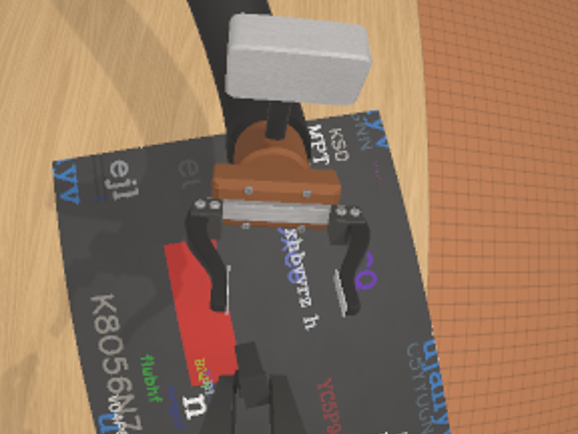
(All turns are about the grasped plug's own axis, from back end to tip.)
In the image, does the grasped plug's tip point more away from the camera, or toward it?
Away
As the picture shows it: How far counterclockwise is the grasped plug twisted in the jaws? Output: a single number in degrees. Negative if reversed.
10.7
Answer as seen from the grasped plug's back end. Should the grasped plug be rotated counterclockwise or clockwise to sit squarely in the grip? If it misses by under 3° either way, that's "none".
Clockwise
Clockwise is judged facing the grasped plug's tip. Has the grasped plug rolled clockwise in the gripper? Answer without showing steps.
Yes
